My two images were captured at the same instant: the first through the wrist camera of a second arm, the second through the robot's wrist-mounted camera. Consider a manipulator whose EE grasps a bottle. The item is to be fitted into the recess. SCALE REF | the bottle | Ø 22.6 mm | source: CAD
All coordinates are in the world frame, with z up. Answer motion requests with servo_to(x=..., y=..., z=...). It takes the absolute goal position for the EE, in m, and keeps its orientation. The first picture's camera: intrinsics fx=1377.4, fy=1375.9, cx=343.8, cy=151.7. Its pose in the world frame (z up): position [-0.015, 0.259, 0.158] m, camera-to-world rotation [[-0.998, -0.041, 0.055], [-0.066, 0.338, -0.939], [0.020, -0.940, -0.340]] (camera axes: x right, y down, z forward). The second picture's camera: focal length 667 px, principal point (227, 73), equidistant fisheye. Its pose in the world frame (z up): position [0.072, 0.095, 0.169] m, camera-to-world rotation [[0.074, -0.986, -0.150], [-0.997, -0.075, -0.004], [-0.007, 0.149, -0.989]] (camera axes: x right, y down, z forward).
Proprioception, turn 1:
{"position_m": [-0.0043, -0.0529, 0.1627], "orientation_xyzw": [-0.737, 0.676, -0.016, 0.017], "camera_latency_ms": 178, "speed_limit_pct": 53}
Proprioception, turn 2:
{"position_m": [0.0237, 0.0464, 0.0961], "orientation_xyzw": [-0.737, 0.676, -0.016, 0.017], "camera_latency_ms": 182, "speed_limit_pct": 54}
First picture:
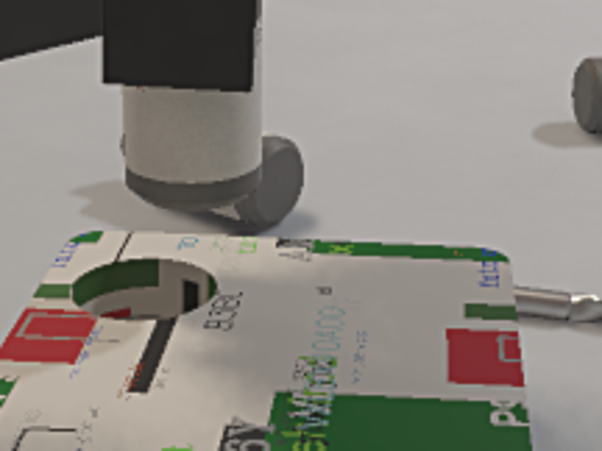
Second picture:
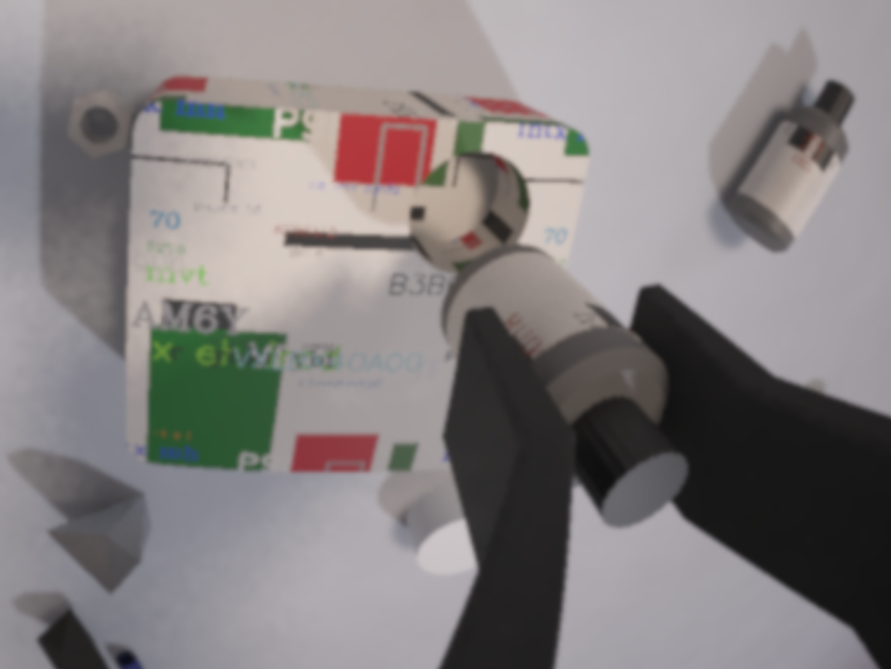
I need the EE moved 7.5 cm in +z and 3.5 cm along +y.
servo_to(x=0.0237, y=0.0814, z=0.1711)
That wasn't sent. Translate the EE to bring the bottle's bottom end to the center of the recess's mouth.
servo_to(x=0.0326, y=0.0470, z=0.0778)
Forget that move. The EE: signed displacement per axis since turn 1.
[0.0280, 0.0993, -0.0666]
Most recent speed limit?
54%
